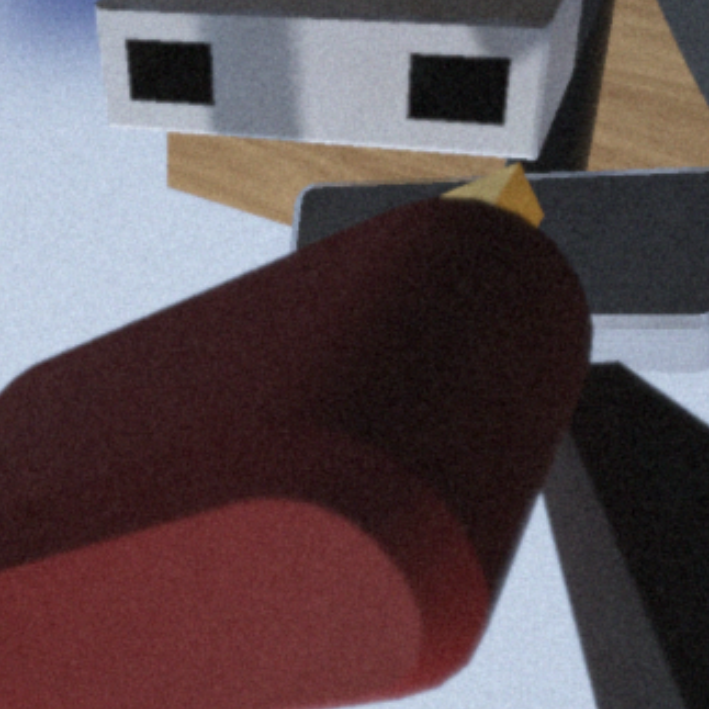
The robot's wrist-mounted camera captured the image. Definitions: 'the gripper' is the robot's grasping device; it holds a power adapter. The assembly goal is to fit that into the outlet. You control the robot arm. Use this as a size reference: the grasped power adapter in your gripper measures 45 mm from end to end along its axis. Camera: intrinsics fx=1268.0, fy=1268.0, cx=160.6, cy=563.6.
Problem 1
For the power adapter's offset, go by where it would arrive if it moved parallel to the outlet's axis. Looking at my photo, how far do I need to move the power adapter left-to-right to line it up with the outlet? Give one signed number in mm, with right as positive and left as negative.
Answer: -6 mm
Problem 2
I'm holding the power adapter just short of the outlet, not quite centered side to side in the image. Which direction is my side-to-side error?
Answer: Rightward.
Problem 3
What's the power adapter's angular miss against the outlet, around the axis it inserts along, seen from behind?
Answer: 30 degrees counterclockwise
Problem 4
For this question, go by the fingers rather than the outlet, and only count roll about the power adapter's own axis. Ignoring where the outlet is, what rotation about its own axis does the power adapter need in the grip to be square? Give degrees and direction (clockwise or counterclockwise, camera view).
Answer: 28° clockwise
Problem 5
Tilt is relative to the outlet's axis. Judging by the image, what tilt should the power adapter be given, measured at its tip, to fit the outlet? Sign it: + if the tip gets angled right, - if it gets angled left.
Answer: -3°
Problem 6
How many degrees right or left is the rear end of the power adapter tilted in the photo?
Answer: 3° left.
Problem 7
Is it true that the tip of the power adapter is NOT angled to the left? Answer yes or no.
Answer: yes
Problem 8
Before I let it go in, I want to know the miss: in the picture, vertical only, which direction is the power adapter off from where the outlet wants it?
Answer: Down
